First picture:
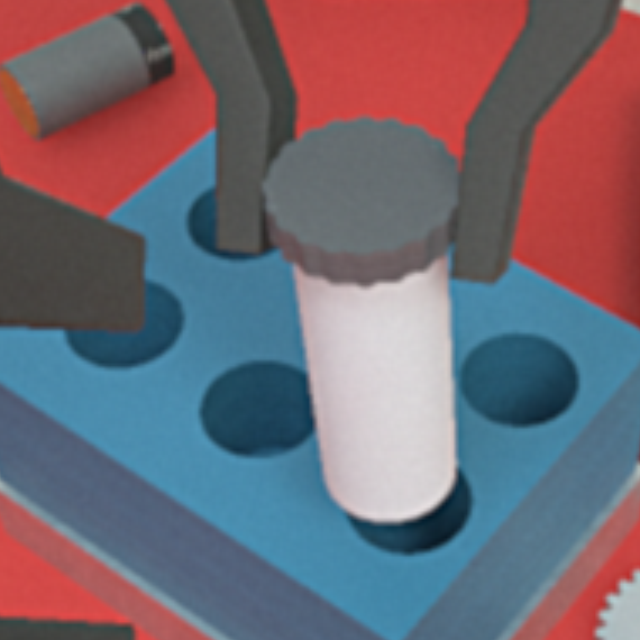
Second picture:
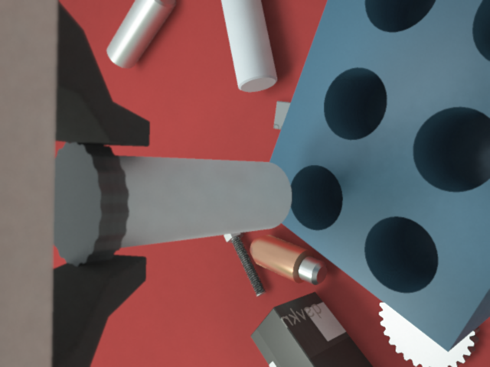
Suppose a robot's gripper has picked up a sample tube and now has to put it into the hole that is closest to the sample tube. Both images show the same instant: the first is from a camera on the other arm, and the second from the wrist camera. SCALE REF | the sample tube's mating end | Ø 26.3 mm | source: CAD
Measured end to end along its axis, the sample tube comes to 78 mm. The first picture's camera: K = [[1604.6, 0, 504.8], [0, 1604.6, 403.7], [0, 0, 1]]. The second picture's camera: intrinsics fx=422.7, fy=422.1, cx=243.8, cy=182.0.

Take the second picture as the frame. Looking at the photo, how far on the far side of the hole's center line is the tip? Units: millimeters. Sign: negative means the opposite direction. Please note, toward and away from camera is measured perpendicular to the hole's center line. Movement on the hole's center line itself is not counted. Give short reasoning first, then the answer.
The second picture: tip at (266, 195), hole at (314, 197)
The first picture: tip at (390, 470), hole at (408, 500)
Let g be the gap along the axis, d the offset away from the second picture's camera, and s the offset downward in the second picture
s ≈ -3.0 mm
In the second picture it looks 18.3 mm out along the axis: 0.6 g + 0.8 d + 0.01 s = 18.3
In the first picture it looks 6.2 mm out along the axis: 0.55 g - 0.83 d - 0.06 s = 6.2
Solving: g = 21.4 mm, d = 6.9 mm
Answer: +6.9

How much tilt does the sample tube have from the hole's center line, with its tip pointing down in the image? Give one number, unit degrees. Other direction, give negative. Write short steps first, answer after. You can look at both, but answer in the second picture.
Tip at (266, 195)
50 mm back along its center line: (160, 199)
If it were straight, that would be at (157, 205)
The difference has a component of 5.7 px up in the image
At about 3.21 px/mm, that's 5.7 / 3.21 = 1.8 mm
Its tail end leans asin(1.8 / 50) = 2° that way, so its tip points down in the image
Answer: +2

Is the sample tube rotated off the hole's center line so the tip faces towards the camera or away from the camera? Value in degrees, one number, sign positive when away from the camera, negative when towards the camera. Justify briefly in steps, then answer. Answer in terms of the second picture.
Tip at (266, 195)
50 mm back along its center line: (160, 199)
If it were straight, that would be at (157, 205)
The difference has a component of 3.2 px towards the camera
At about 1.77 px/mm, that's 3.2 / 1.77 = 1.8 mm
Its tail end leans asin(1.8 / 50) = 2° that way, so its tip points away from the camera
Answer: +2
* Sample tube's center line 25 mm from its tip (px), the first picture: (382, 390)
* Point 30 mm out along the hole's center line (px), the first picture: (406, 416)
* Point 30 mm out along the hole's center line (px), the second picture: (265, 203)
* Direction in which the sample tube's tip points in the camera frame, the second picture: [0.69, -0.01, 0.72]
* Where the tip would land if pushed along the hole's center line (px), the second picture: (300, 192)
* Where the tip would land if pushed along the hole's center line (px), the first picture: (392, 527)

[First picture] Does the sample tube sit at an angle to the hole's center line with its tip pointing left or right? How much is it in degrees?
2 degrees right
